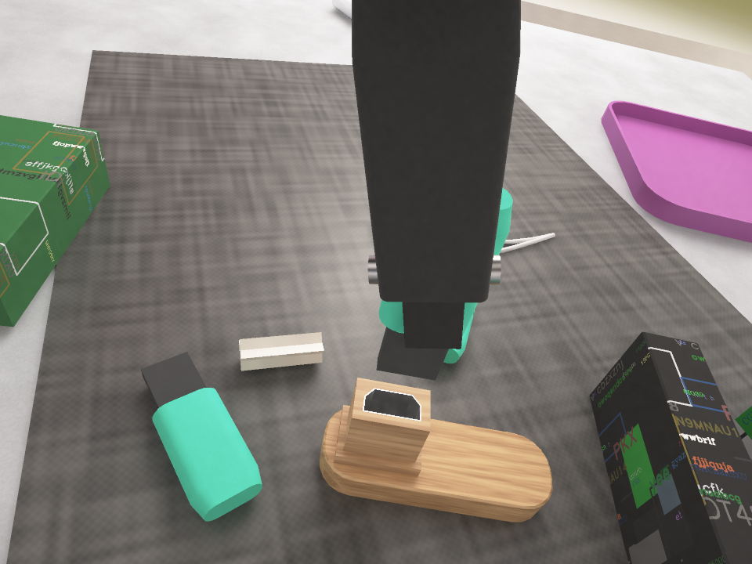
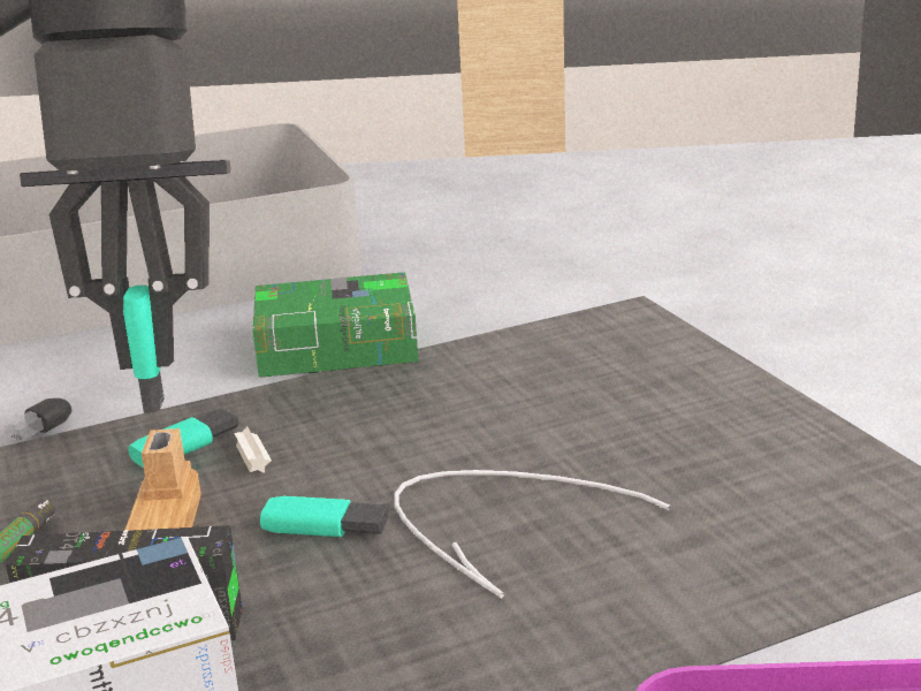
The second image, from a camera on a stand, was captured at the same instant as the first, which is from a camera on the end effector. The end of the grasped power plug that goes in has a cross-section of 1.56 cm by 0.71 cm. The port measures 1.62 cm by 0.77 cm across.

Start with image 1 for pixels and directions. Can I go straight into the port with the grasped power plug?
Yes. It's lined up and straight, so push it straight in.
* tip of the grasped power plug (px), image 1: (406, 365)
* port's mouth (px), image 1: (392, 403)
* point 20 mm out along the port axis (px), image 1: (407, 361)
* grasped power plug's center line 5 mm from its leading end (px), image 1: (410, 353)
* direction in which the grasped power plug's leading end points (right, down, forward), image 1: [-0.17, 0.71, 0.68]
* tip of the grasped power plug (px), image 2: (154, 404)
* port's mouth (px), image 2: (160, 440)
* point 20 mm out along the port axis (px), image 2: (154, 402)
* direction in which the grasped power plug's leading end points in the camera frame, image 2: [0.05, 0.91, 0.41]
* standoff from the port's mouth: 18.6 mm
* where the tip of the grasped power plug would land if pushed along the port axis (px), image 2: (160, 440)
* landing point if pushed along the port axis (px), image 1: (392, 403)
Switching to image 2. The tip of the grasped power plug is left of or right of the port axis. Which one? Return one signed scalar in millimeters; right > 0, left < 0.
0.0
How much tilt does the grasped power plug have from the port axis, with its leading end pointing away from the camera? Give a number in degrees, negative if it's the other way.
-0.4
